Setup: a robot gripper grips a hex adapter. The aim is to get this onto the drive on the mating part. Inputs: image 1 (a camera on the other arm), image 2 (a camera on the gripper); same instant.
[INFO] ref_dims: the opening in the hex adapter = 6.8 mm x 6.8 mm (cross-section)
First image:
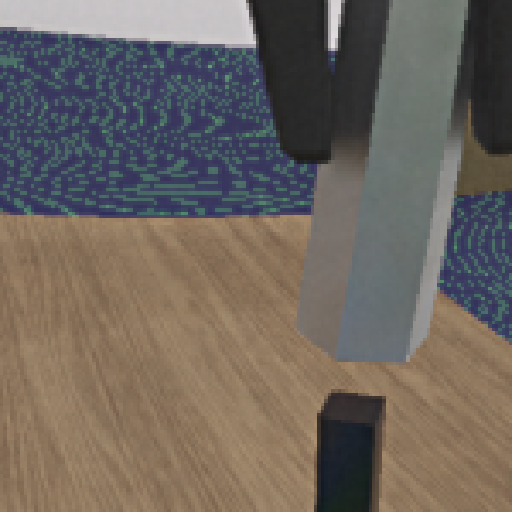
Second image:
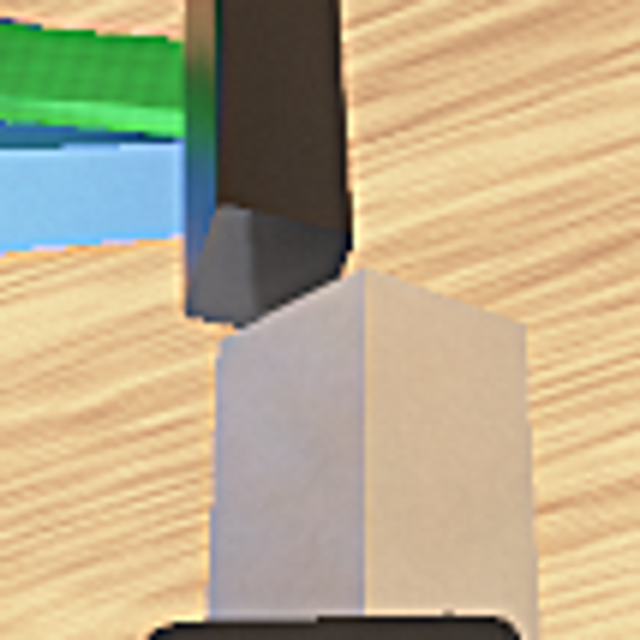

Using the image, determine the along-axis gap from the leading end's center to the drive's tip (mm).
7.1 mm

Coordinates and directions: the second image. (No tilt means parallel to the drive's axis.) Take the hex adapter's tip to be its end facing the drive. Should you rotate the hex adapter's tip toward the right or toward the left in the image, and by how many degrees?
Toward the left, 2°

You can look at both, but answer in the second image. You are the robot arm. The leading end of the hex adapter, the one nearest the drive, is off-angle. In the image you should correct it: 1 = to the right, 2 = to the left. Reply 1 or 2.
2

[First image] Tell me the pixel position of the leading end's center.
[361, 335]

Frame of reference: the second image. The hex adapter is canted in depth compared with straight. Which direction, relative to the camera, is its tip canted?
Toward the camera

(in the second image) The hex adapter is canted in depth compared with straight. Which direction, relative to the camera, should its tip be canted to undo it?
Away from the camera

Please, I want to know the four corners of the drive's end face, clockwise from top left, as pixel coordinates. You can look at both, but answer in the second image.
[217, 203], [357, 233], [317, 345], [180, 316]

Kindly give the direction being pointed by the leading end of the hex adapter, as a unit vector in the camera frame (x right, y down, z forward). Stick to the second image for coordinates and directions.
[0.03, -0.75, 0.66]

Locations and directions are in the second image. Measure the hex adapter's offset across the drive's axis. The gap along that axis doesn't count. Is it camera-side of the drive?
No.

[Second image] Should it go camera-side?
Yes.

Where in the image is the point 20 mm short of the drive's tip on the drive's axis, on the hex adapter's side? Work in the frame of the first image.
[359, 247]

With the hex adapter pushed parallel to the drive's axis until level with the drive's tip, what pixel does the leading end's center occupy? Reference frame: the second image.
[370, 291]

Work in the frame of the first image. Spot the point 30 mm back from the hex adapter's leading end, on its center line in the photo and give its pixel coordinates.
[402, 85]

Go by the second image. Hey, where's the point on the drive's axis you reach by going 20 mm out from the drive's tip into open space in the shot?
[276, 575]

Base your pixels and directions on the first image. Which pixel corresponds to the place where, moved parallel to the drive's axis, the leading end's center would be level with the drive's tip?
[359, 387]

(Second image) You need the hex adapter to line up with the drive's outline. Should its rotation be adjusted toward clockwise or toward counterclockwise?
It should be adjusted toward counterclockwise.

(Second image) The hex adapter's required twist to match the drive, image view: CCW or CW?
CCW

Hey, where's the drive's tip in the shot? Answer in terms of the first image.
[352, 407]

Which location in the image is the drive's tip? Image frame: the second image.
[268, 275]

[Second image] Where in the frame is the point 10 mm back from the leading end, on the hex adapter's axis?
[377, 562]

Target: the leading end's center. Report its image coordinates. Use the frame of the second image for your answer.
[376, 391]
